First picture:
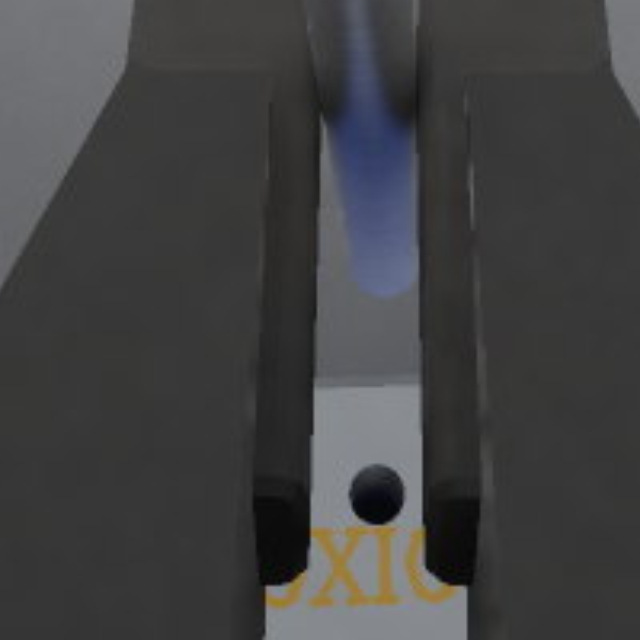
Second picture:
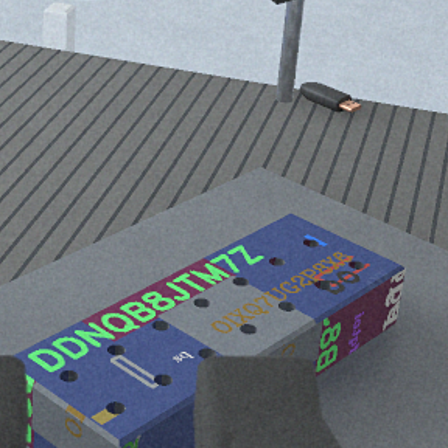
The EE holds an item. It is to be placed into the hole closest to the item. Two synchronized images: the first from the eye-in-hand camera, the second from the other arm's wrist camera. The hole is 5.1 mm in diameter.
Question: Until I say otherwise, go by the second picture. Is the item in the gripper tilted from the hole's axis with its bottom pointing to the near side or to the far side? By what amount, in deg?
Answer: near side, 2°
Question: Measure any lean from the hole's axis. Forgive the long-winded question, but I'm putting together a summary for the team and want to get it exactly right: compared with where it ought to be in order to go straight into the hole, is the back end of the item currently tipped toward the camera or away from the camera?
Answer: Away
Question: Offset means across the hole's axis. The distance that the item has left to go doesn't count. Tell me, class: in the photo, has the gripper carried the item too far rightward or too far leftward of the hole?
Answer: It has carried it too far rightward.
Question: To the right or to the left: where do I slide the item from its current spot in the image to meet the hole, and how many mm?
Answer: To the left, 3 mm
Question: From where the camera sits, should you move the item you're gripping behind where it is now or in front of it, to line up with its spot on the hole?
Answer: Behind
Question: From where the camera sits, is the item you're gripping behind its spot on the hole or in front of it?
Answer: In front
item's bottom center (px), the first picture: (384, 260)
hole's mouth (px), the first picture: (377, 494)
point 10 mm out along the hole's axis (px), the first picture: (377, 478)
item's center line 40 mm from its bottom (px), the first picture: (363, 42)
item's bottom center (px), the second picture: (284, 99)
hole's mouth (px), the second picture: (248, 329)
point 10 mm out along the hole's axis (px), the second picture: (251, 299)
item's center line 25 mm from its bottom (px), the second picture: (294, 7)
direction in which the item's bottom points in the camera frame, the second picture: [-0.05, 0.92, 0.39]
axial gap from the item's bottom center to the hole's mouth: 73 mm
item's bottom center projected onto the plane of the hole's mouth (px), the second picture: (256, 334)
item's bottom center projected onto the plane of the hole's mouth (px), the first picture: (377, 456)
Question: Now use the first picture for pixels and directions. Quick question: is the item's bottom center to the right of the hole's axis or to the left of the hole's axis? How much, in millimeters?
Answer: 0 mm
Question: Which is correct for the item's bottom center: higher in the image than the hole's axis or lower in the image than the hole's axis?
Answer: higher
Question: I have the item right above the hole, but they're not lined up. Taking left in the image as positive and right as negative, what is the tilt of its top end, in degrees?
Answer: 2°
